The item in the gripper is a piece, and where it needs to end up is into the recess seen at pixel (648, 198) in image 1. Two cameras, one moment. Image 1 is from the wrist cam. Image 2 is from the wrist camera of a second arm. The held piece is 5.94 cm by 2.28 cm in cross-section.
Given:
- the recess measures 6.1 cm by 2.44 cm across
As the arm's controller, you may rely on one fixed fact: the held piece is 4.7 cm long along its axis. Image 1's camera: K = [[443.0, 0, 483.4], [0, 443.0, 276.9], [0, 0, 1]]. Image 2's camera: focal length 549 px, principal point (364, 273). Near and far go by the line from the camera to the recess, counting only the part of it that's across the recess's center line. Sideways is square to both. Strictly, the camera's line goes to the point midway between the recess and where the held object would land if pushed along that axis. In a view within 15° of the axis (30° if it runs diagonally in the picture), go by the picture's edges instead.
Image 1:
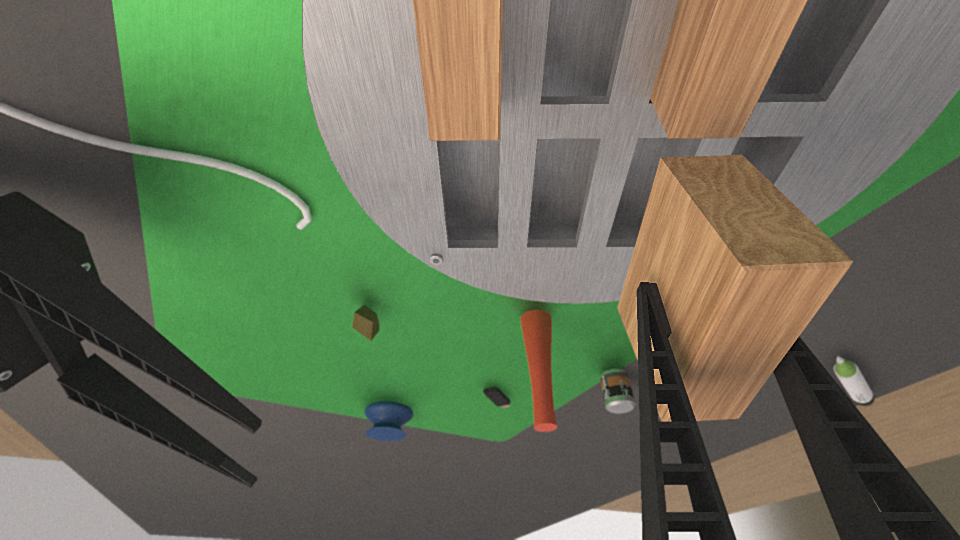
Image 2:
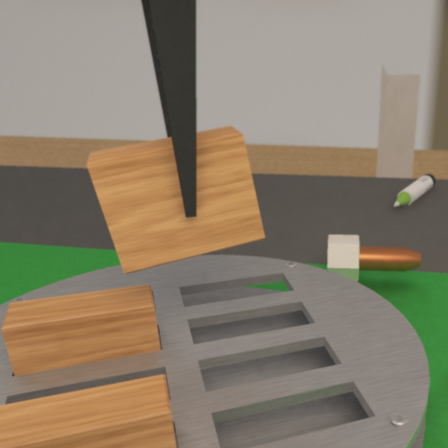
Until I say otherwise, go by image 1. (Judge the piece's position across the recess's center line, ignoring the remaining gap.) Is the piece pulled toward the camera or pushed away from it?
pulled
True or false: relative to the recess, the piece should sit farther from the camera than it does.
True
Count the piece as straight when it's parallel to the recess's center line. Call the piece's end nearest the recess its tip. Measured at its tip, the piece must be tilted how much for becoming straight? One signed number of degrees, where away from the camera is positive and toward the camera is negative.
-6°
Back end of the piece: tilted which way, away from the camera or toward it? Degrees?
Toward the camera, 6°
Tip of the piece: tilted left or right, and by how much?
Left by 7°
